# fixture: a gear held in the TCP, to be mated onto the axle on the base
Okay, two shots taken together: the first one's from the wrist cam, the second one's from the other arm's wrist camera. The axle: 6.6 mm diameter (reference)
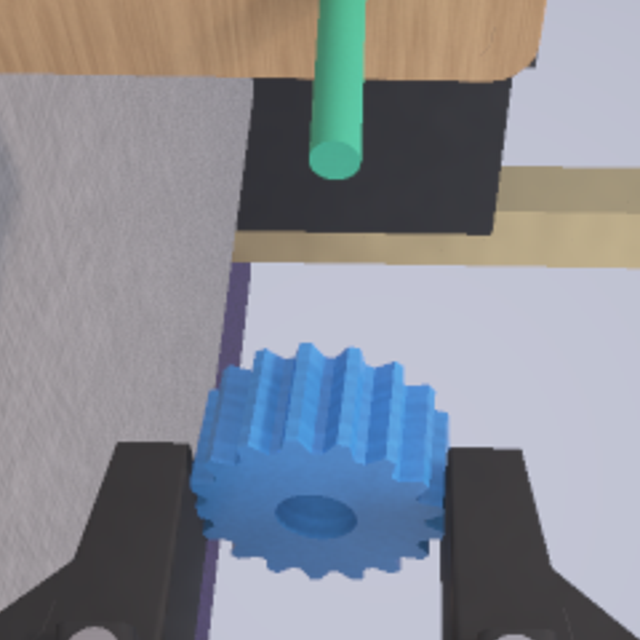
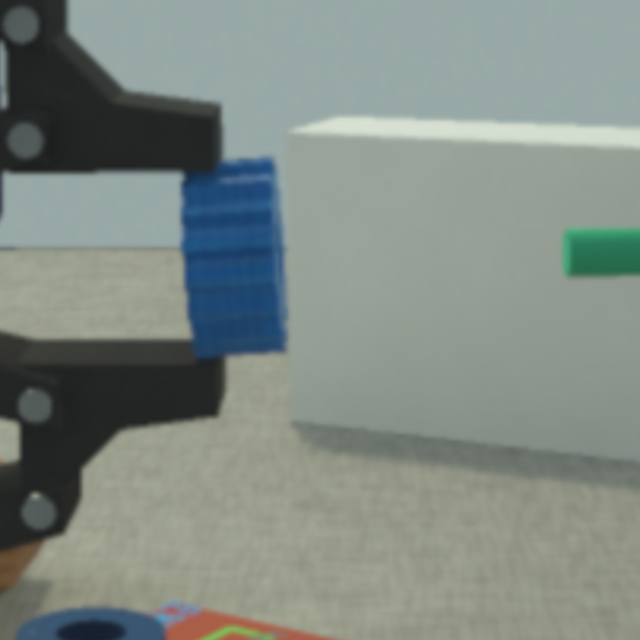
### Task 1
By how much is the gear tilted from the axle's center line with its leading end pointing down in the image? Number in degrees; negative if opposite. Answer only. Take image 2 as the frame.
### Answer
-3
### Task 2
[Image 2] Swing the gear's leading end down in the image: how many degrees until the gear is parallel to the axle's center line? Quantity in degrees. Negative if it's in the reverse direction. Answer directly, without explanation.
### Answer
3
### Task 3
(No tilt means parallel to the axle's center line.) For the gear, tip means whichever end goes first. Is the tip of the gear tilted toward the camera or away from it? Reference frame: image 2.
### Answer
toward
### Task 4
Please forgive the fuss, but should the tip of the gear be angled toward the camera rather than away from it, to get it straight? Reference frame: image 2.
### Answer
No
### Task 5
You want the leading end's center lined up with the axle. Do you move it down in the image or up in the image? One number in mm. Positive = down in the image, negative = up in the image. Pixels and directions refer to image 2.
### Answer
0.6
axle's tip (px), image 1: [334, 160]
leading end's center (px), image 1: [328, 424]
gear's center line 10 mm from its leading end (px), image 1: [318, 501]
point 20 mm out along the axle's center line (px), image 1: [328, 285]
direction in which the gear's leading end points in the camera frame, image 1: [0.08, -0.83, 0.56]
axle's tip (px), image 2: [566, 253]
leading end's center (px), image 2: [279, 255]
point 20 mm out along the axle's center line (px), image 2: [418, 256]
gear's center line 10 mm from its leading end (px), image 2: [206, 260]
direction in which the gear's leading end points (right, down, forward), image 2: [0.99, -0.06, -0.13]
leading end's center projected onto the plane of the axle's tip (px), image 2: [566, 249]
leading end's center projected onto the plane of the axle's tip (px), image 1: [340, 163]
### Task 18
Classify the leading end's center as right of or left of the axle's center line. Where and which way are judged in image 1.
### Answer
right
